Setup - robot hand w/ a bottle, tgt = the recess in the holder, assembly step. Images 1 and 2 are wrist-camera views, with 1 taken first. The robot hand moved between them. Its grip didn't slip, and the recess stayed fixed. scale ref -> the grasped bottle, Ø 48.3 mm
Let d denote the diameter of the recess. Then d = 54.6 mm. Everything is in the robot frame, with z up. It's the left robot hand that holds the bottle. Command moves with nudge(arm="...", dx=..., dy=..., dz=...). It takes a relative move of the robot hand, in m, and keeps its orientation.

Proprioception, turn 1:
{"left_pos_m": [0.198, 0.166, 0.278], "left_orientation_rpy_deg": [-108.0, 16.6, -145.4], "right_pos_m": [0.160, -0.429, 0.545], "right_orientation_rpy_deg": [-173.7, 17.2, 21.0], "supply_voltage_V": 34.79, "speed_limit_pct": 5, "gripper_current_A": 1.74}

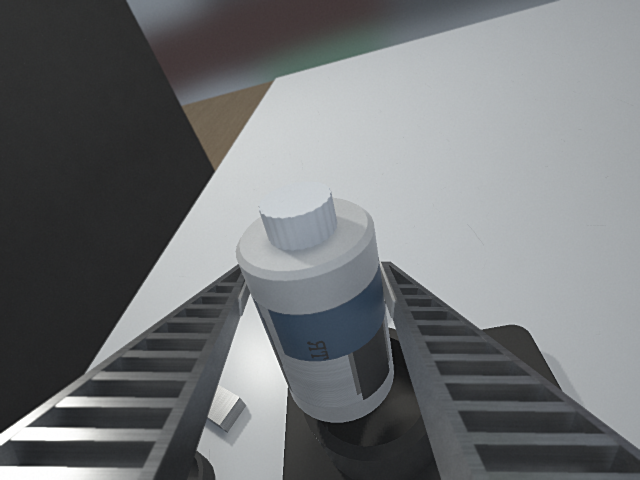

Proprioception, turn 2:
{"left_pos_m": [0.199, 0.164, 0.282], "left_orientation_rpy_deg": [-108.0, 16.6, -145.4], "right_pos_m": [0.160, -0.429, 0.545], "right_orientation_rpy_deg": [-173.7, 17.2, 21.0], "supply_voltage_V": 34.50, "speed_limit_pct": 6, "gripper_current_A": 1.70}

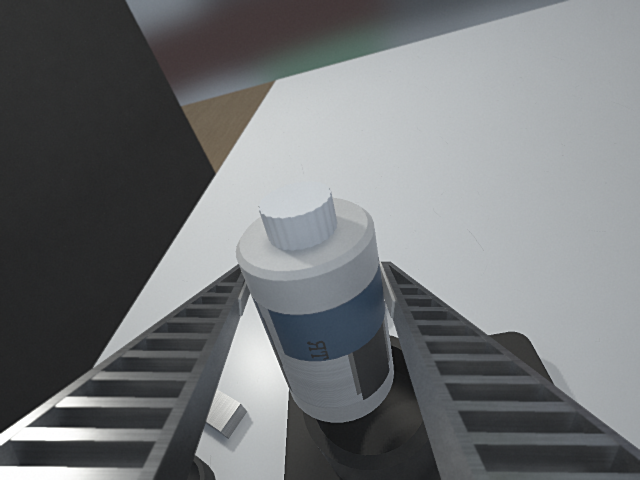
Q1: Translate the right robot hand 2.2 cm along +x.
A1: nudge(arm="right", dx=0.022, dy=0.000, dz=0.000)

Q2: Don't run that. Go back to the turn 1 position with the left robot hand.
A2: nudge(arm="left", dx=-0.001, dy=0.002, dz=-0.004)
